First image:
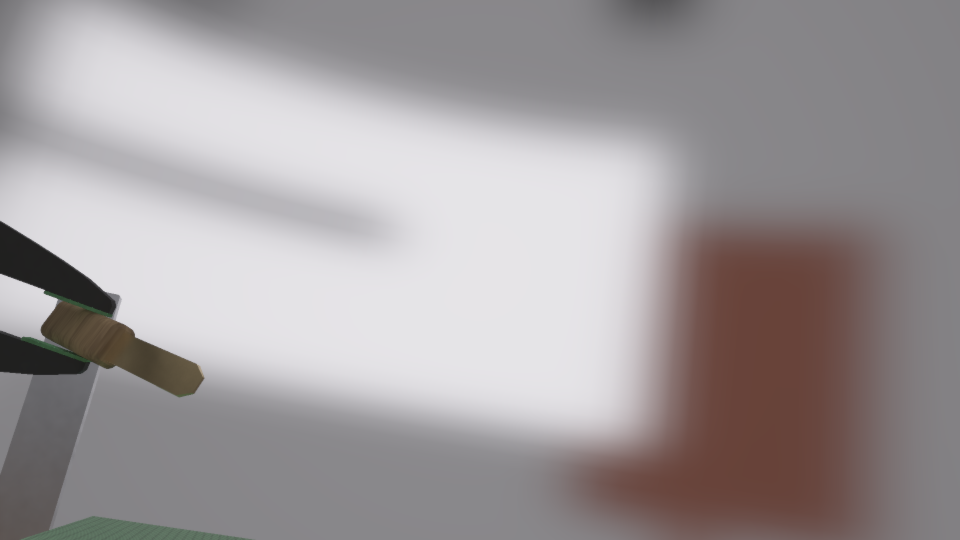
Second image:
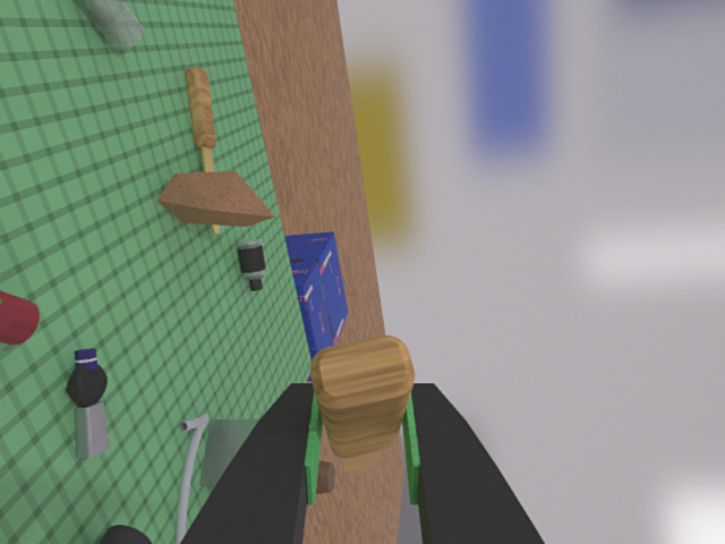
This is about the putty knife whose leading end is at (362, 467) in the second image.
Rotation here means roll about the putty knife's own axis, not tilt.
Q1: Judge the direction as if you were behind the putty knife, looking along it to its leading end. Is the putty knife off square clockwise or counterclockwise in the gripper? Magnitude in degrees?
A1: 13° counterclockwise
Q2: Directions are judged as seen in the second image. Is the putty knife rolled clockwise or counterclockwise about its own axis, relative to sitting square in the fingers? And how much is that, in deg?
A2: 13° counterclockwise
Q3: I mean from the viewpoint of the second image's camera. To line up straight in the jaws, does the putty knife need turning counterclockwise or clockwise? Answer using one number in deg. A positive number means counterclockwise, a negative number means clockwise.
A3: -13
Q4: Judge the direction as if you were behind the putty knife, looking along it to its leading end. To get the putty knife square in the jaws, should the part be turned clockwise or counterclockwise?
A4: Clockwise
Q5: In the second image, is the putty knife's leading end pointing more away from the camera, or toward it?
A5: Away
